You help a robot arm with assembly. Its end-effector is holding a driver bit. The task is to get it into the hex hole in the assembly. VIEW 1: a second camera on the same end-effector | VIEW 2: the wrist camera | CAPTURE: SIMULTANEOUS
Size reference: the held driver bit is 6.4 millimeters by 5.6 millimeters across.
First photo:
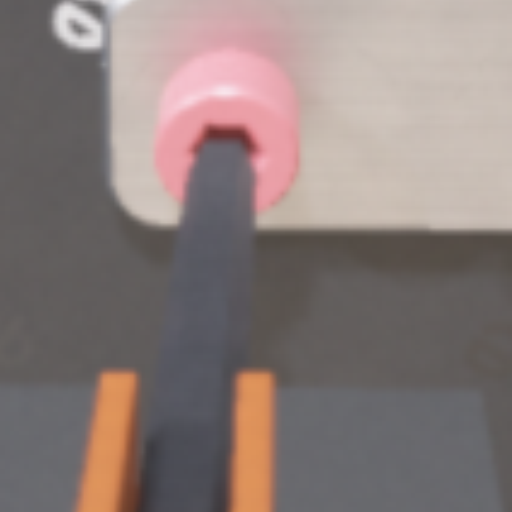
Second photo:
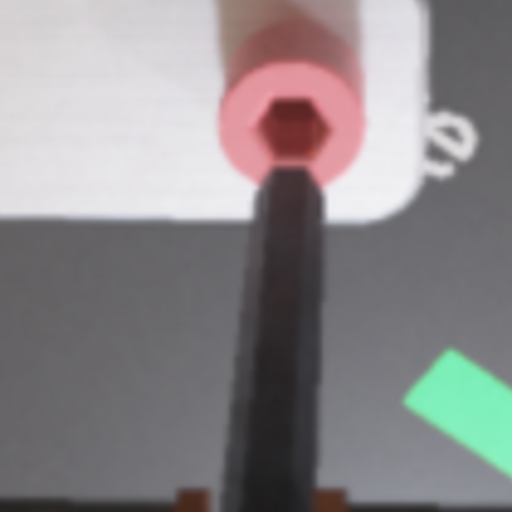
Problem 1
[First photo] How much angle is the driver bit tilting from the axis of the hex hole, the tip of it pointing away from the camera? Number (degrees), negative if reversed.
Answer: 4

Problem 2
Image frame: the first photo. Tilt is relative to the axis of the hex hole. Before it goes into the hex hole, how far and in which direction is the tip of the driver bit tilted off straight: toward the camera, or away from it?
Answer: 4° away from the camera

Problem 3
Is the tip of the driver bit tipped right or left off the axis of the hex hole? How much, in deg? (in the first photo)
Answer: Right, 1 degree

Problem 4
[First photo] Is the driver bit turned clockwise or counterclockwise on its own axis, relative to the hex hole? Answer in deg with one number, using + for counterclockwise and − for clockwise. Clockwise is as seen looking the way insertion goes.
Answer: 0

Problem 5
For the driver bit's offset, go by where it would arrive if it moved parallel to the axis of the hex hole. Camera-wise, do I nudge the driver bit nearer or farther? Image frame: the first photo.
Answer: farther

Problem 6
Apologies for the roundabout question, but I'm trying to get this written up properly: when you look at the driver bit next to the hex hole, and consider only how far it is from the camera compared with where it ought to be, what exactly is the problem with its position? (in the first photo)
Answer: It's too close to the camera
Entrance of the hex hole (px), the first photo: (226, 157)
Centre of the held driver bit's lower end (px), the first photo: (222, 168)
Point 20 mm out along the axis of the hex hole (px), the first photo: (217, 276)
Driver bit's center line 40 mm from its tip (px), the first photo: (195, 437)
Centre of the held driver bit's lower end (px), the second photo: (289, 190)
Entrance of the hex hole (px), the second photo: (291, 128)
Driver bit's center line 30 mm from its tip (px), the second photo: (273, 422)
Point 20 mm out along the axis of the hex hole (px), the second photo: (281, 241)
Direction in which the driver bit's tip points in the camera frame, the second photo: [0.00, -0.34, 0.94]
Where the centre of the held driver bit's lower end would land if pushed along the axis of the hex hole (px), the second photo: (293, 154)
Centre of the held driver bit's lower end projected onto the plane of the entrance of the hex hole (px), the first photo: (225, 132)
